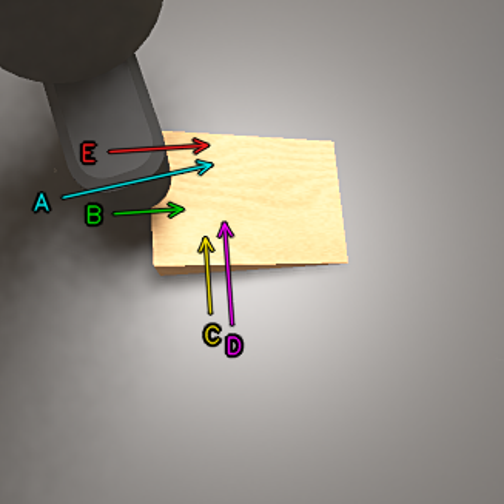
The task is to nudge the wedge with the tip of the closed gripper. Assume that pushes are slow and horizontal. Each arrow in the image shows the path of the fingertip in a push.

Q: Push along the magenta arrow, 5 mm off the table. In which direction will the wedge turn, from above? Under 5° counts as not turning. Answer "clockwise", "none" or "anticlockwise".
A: none
